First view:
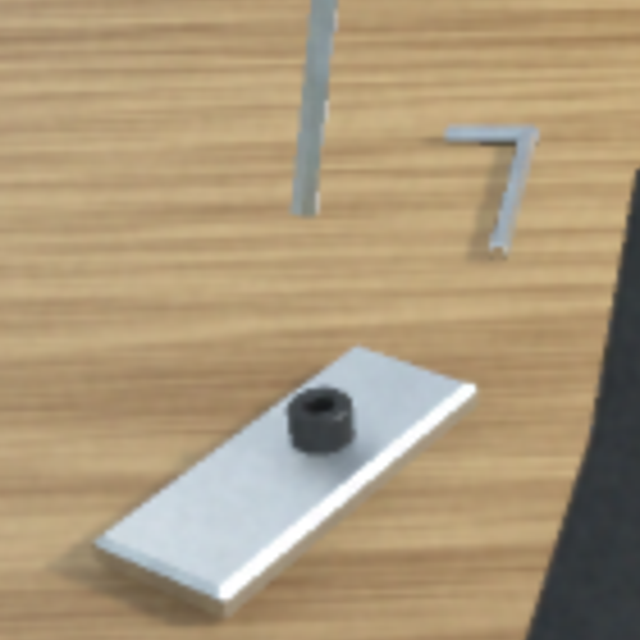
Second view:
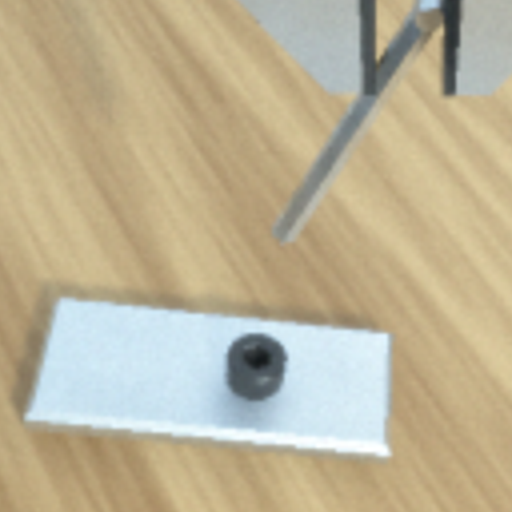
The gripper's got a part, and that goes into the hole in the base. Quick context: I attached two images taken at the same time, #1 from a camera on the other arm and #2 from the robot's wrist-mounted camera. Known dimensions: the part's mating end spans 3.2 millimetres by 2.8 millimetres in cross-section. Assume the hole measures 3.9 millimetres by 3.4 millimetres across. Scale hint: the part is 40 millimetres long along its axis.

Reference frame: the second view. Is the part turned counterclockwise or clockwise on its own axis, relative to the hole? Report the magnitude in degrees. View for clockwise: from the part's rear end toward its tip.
Unclear from this view: probably between 18° clockwise and 30° counterclockwise. A closer look or another angle would help.
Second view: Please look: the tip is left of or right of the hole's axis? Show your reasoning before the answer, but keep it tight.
Tip at (282, 234), hole at (257, 355)
Gap along the axis ≈ 26.1 mm
Pushed straight in, it lands at (265, 356)
Its miss has a component of 7.9 px right
Scale that way ≈ 7.52 px/mm
Offset = 7.9 / 7.52 = 1.1 mm
Answer: Right
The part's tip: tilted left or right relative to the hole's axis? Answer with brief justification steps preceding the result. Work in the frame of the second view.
Tip at (282, 234)
30 mm back along its center line: (392, 66)
If it were straight, that would be at (309, 44)
The difference has a component of 85.5 px right
At about 9.94 px/mm, that's 85.5 / 9.94 = 8.6 mm
Its rear end leans asin(8.6 / 30) = 17° that way, so its tip points left
Answer: Left
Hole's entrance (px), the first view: (319, 403)
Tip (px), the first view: (303, 214)
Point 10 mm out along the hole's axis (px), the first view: (310, 335)
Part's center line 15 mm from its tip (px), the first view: (315, 89)
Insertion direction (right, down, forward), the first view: [0.00, 0.87, 0.49]
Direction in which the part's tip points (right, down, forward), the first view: [-0.15, 0.95, 0.26]
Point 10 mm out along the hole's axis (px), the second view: (263, 312)
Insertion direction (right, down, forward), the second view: [-0.17, 0.65, 0.74]
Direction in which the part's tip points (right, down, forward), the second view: [-0.44, 0.59, 0.68]
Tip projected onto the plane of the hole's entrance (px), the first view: (324, 399)
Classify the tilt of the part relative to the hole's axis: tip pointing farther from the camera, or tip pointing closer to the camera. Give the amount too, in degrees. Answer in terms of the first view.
12° closer
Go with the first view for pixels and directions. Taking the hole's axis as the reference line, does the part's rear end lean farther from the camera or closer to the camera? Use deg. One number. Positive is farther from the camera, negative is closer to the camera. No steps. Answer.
12
